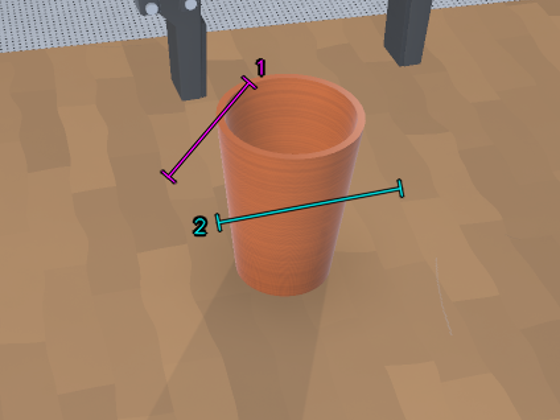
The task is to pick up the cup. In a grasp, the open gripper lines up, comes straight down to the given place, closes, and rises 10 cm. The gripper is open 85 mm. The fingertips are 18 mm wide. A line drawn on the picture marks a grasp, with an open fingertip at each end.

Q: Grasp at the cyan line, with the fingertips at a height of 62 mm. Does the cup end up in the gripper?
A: No.
